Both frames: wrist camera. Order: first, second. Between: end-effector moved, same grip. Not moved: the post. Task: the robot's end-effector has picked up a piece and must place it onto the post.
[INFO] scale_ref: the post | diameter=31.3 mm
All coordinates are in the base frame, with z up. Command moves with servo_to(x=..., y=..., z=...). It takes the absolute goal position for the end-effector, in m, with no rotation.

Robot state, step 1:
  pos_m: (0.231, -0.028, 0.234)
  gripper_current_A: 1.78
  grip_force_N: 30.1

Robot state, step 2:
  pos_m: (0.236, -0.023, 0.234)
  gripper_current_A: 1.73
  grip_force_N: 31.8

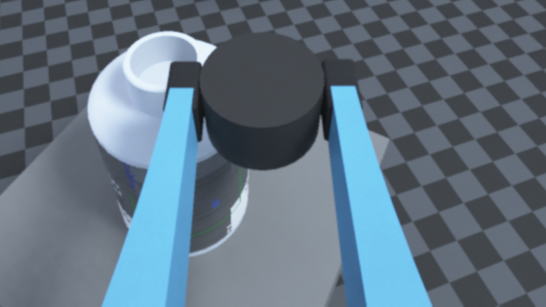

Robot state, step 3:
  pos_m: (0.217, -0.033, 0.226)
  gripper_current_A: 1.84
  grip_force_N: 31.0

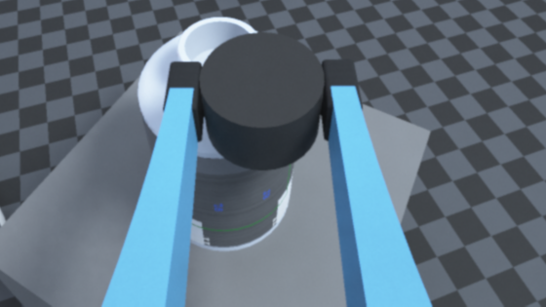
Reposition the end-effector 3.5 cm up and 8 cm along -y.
servo_to(x=0.217, y=-0.113, z=0.261)
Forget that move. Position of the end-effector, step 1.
(0.231, -0.028, 0.234)
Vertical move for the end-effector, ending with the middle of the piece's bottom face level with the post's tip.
servo_to(x=0.217, y=-0.033, z=0.225)
